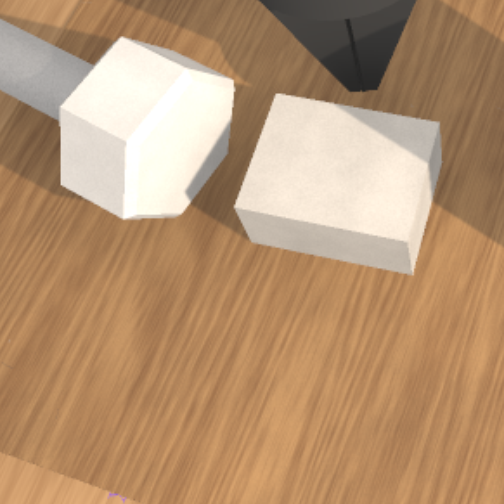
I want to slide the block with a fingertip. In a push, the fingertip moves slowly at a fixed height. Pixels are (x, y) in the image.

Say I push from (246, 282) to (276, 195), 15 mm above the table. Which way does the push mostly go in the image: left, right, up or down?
up

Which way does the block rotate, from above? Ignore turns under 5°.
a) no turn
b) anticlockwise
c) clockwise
c
